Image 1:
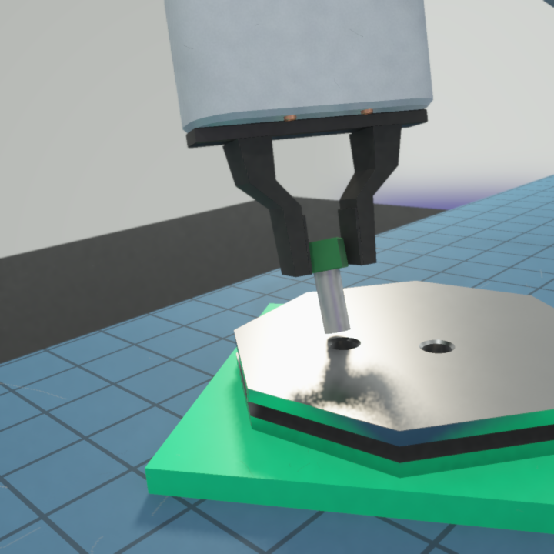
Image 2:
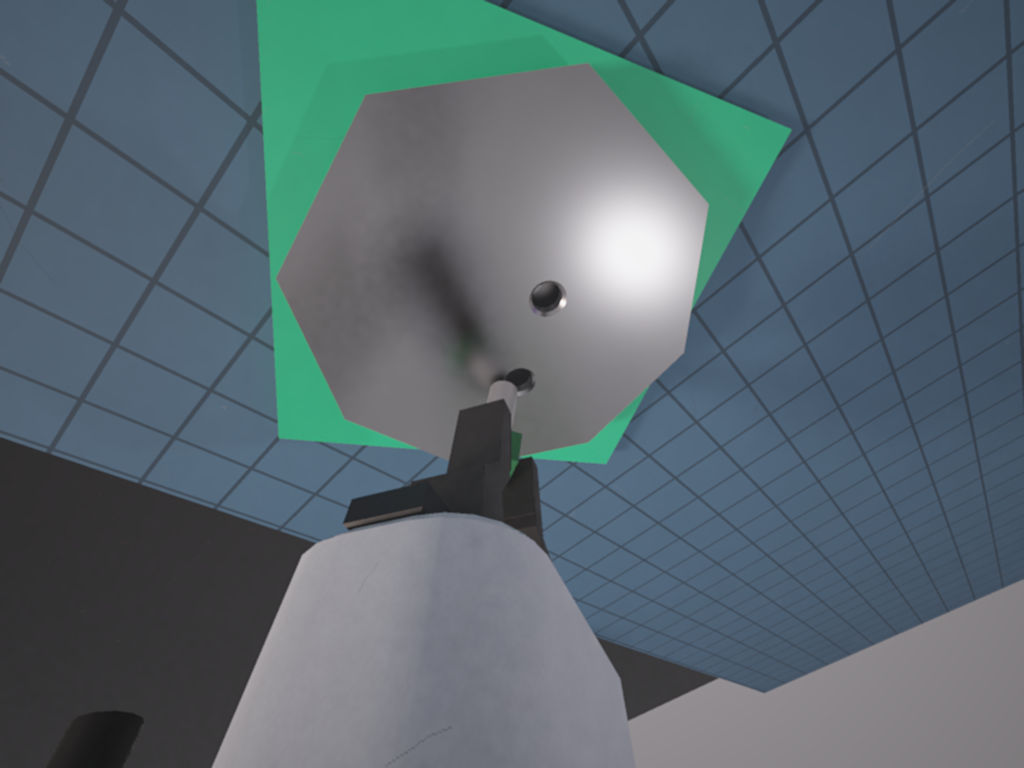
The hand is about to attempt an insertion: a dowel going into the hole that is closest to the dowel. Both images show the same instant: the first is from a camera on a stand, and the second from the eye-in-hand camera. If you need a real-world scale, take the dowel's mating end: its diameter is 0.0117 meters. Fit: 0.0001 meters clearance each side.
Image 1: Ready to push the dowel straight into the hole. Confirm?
Not yet. Tilt the dowel's tail end 8 degrees right and 16 degrees toward the camera, pivoting on its tip. Shift the dowel 2.6 mm right and 6.9 mm toward the camera. Then guide it straight in.
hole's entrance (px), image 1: (344,343)
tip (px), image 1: (337,331)
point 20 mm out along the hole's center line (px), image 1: (342,299)
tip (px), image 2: (503,391)
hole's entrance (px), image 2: (519,382)
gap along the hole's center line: 2.8 mm
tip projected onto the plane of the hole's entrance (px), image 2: (502,387)
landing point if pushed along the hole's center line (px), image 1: (337,337)
